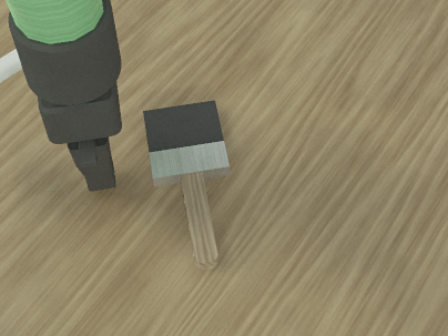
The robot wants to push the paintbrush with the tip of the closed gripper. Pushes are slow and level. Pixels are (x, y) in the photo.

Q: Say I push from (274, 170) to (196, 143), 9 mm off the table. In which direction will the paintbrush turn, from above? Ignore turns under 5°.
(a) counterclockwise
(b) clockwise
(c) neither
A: a
